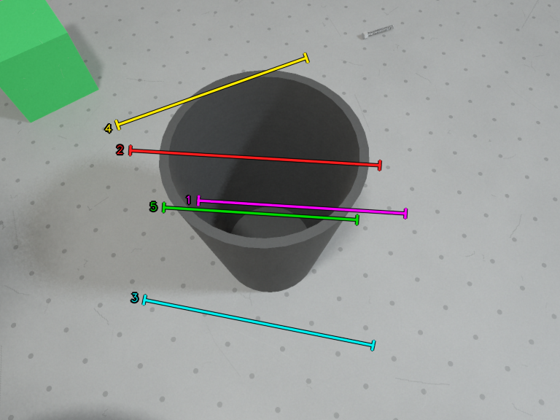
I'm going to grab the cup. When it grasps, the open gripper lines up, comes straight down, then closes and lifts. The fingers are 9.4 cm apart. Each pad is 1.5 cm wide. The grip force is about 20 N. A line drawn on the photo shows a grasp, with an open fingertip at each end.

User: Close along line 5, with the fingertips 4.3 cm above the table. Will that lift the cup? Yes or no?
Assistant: Yes
